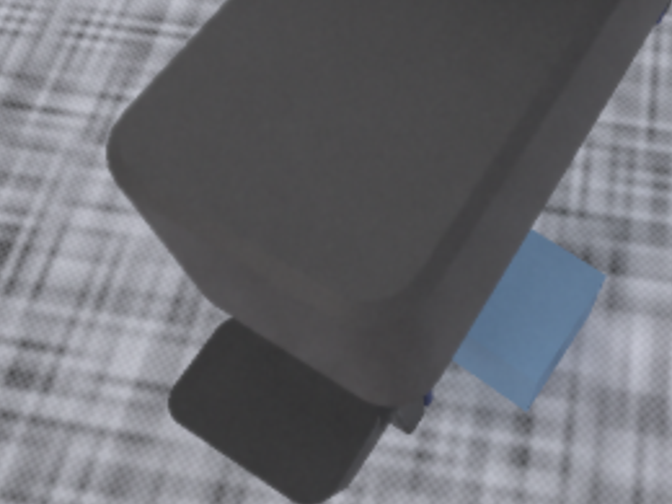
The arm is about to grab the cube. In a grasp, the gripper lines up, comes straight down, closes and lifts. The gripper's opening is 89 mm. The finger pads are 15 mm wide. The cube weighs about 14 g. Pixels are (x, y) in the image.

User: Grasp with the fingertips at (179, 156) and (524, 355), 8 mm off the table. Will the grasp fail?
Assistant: Yes
